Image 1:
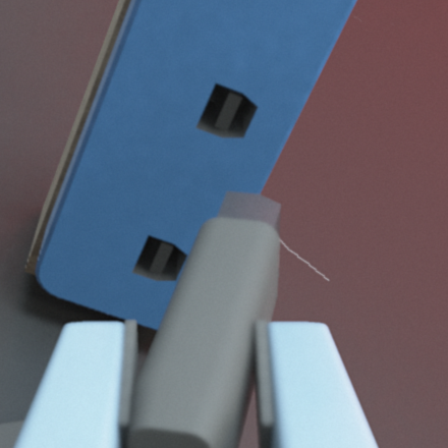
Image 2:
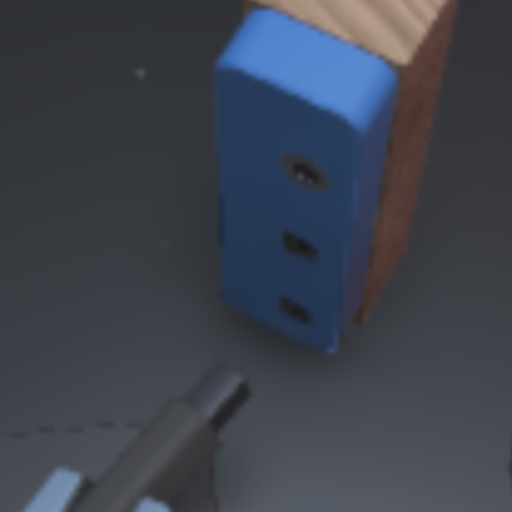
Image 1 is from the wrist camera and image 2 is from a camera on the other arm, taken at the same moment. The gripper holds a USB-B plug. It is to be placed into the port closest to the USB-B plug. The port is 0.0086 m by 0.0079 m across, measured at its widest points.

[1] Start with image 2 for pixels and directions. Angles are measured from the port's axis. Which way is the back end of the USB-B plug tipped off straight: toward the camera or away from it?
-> The back end is tipped away from the camera.
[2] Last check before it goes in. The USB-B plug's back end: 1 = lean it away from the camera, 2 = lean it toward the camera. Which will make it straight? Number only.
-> 2
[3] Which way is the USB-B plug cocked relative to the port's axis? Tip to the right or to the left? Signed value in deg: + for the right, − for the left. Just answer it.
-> 10
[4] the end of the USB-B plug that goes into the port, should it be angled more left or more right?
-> left
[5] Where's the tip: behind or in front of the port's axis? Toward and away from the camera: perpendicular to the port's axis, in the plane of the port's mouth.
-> In front
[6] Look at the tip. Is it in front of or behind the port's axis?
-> In front
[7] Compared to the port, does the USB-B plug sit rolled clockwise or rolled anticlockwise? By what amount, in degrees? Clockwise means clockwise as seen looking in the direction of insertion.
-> 22° anticlockwise
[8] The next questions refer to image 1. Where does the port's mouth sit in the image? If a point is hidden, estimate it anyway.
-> (228, 114)
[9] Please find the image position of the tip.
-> (253, 219)
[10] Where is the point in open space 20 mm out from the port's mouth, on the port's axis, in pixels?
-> (227, 175)
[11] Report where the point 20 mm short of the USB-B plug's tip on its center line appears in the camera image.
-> (228, 296)
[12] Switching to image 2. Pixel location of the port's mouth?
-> (300, 248)
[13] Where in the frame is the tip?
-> (235, 378)
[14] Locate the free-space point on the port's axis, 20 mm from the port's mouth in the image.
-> (254, 323)
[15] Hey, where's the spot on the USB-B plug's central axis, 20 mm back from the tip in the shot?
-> (171, 450)
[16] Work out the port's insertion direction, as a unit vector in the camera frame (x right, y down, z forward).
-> [0.49, -0.80, 0.34]
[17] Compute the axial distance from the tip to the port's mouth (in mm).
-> 33.7
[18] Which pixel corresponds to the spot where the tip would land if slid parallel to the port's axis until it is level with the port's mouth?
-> (313, 249)
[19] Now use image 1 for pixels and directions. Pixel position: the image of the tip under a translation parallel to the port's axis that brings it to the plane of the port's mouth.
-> (250, 109)
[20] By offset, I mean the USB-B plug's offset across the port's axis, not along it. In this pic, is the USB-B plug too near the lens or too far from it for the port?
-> Too near
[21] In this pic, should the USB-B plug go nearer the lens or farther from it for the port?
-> Farther
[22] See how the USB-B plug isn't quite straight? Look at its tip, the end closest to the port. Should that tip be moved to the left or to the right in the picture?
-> Left
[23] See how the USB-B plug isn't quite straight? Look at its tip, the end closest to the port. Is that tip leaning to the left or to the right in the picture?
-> Right
